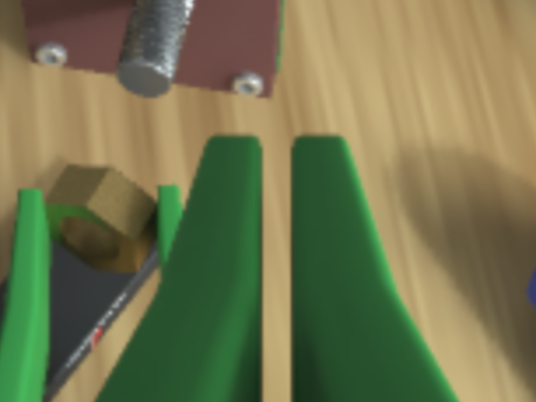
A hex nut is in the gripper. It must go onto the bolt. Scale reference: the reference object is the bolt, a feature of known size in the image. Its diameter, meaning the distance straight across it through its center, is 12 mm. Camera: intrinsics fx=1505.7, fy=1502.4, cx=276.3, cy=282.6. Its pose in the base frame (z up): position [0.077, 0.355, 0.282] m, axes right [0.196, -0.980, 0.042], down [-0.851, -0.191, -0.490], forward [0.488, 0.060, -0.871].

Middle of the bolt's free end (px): [143, 80]
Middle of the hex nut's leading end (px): [114, 198]
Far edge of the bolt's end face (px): [139, 96]
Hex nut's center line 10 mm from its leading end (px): [90, 238]
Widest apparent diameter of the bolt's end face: 58 px
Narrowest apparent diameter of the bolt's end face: 33 px
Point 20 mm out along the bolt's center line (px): [123, 162]
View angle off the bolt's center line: 54.2 degrees
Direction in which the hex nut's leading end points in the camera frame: [0.41, -0.77, 0.49]
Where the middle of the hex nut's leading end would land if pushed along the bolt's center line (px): [144, 80]
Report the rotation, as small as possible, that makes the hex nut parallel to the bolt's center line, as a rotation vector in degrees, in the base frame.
[0, -2, 15]
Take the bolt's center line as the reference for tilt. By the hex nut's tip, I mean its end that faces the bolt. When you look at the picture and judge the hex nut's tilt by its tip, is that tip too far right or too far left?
The tip is too far right.
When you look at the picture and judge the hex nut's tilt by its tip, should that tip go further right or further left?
The tip should go further left.
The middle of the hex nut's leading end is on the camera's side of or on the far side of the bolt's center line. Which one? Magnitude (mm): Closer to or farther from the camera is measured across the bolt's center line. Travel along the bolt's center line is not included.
0 mm
